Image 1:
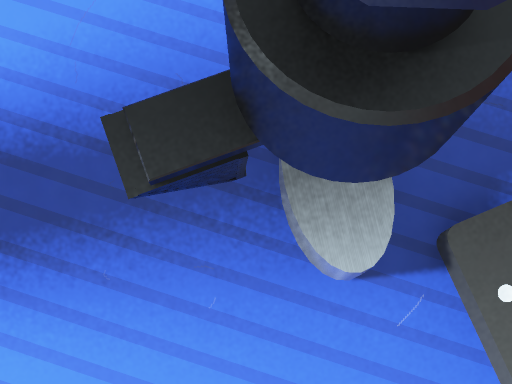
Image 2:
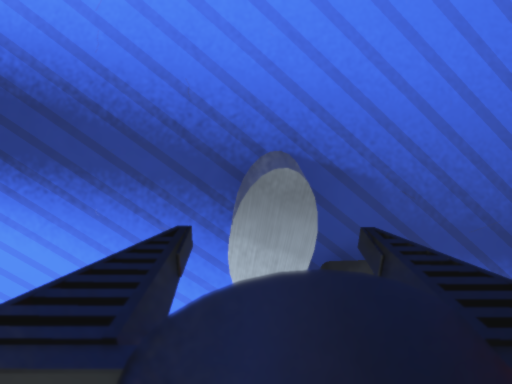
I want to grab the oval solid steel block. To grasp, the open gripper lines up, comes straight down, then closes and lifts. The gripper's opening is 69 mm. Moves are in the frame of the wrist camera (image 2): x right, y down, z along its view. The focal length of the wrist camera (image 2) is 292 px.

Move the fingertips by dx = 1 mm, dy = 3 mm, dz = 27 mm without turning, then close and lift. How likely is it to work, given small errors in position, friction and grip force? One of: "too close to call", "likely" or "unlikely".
likely

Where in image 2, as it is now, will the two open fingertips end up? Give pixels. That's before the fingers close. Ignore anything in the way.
[205, 233] and [341, 234]
